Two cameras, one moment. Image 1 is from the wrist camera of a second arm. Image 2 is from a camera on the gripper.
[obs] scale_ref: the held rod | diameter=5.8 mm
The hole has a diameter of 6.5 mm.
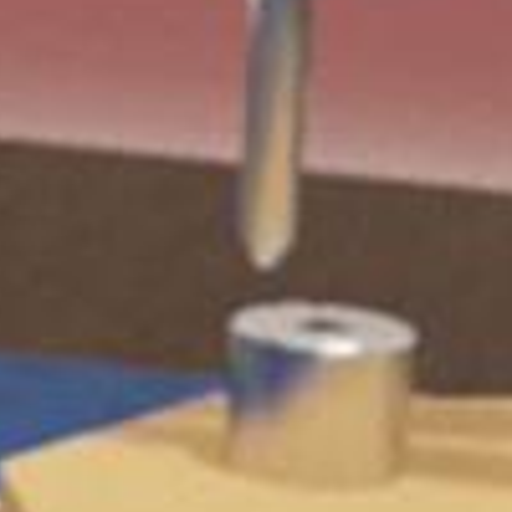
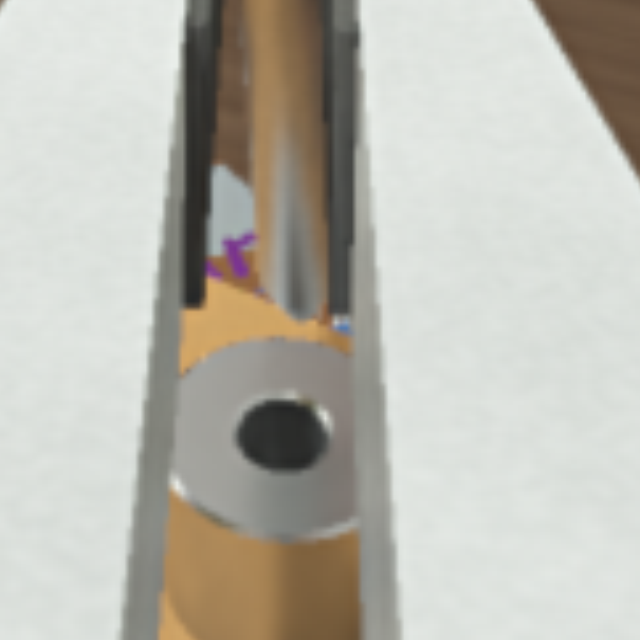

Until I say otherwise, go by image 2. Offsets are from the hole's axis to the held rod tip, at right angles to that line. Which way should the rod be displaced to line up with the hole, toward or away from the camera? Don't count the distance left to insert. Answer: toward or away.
toward
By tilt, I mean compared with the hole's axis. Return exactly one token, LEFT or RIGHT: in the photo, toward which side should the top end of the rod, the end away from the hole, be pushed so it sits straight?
RIGHT
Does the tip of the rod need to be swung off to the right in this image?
No.
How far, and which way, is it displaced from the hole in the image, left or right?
1.4 mm right
